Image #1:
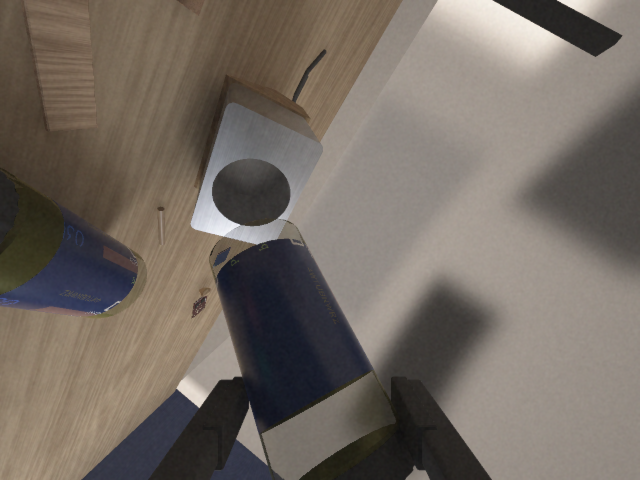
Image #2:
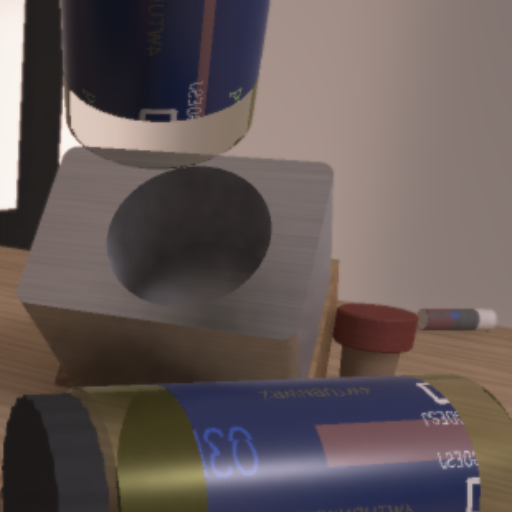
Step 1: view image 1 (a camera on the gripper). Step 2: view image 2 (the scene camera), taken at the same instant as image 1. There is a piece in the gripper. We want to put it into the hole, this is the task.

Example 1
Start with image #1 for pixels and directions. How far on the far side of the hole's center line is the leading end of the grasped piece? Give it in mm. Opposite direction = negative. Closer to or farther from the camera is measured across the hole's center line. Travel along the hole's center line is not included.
-0.1
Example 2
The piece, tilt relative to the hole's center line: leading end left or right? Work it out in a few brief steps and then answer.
Leading end at (256, 248)
50 mm back along its center line: (285, 317)
If it were straight, that would be at (261, 312)
The difference has a component of 24.2 px right
At about 1.92 px/mm, that's 24.2 / 1.92 = 12.6 mm
Its back end leans asin(12.6 / 50) = 15° that way, so its leading end points left
Final answer: left
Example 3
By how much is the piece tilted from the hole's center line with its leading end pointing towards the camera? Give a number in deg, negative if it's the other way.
14
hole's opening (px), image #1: (252, 195)
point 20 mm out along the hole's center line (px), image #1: (253, 208)
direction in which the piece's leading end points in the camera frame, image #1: [-0.44, -0.75, 0.49]
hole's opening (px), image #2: (186, 234)
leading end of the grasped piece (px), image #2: (157, 117)
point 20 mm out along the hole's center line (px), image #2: (179, 205)
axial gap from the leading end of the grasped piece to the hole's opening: 69.3 mm
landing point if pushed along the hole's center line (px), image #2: (186, 234)
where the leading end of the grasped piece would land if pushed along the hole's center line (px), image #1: (252, 195)
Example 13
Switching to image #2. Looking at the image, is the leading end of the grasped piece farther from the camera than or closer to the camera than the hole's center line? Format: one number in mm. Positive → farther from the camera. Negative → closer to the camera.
0.0
